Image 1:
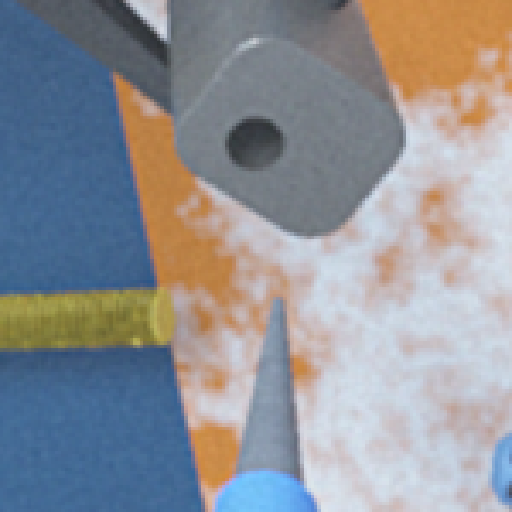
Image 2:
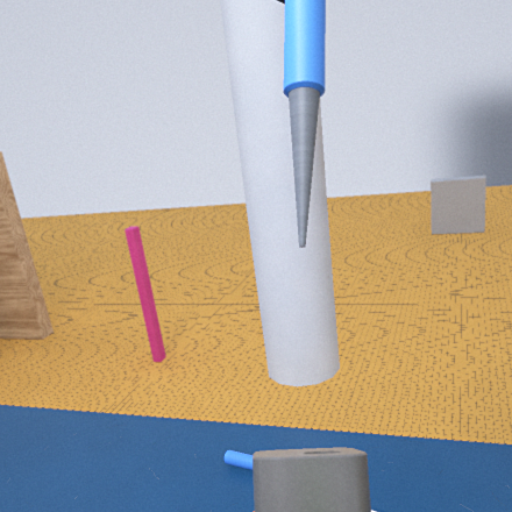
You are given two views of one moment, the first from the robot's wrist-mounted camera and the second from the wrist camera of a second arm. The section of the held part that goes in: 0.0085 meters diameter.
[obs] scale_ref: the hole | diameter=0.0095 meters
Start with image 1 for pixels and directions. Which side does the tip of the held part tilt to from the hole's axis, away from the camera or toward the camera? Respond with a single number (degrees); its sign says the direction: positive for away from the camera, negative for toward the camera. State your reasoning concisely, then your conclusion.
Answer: If it were straight, the held part would be seen about 32° from end-on
It's seen about 31° from end-on
Its rear end leans 32 - 31 = 1° toward the camera, so its tip points away from the camera
=> 1
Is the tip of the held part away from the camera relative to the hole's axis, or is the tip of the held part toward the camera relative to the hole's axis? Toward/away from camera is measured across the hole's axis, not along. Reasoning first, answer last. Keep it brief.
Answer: Image 1: tip at [278, 302], hole at [255, 144]
Image 2: tip at [302, 246], hole at [322, 452]
Let g be the gap along the axis, d the offset away from image 1's camera, and s the offset to the right in image 1
s ≈ -0.4 mm
In image 1 it looks 20.6 mm out along the axis: 0.45 g + 0.89 d = 20.6
In image 2 it looks 52.6 mm out along the axis: 1.0 g + 0.05 d + 0.04 s = 52.6
Solving: g = 52.8 mm, d = -3.5 mm
=> toward
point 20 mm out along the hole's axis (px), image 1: [265, 204]
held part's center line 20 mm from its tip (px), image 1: [273, 392]
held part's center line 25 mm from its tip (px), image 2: [303, 154]
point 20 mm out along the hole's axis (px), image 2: [317, 372]
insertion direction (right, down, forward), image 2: [0.04, 0.98, -0.18]
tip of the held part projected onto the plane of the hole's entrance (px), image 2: [314, 453]
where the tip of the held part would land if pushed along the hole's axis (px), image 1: [250, 125]
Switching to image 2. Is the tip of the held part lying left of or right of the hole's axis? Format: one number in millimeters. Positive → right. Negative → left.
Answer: -1.9
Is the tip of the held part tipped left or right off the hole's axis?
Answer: left
